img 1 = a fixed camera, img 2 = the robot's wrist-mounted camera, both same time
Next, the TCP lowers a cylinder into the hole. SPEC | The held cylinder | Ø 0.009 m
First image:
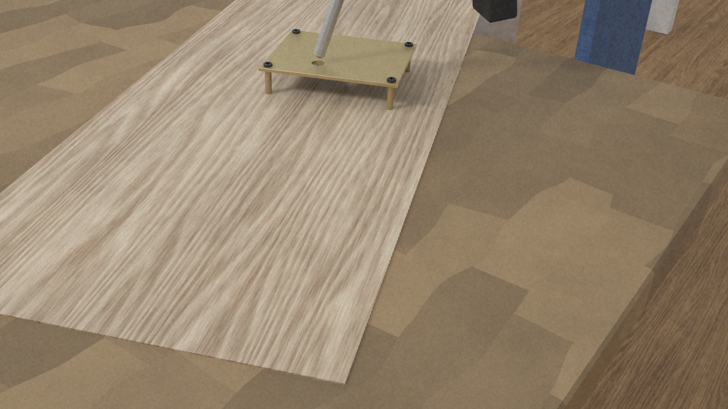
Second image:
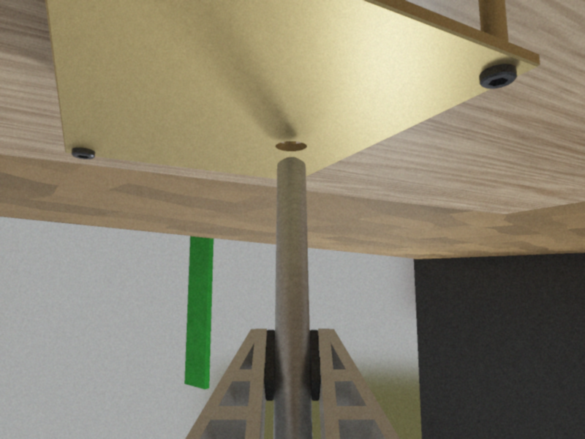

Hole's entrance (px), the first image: (318, 63)
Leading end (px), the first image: (318, 56)
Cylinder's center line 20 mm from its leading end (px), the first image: (326, 32)
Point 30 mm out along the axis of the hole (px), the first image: (318, 25)
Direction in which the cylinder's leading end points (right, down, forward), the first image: [-0.34, 0.83, 0.44]
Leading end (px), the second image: (291, 162)
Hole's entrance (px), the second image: (291, 146)
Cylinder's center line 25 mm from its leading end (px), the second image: (291, 234)
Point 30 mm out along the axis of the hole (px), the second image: (291, 240)
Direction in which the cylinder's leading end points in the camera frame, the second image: [-0.01, -0.89, 0.45]
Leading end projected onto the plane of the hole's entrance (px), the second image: (291, 146)
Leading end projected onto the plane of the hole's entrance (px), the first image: (318, 63)

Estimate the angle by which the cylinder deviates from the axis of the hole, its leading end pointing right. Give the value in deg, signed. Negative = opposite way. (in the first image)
-18

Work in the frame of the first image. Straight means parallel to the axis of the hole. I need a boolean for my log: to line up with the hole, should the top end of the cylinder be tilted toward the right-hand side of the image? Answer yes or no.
no

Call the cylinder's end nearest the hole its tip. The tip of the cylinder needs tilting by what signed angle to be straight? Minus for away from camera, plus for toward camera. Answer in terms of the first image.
-4°

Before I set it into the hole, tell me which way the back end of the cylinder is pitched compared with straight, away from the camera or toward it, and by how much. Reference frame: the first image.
Away from the camera by 4°
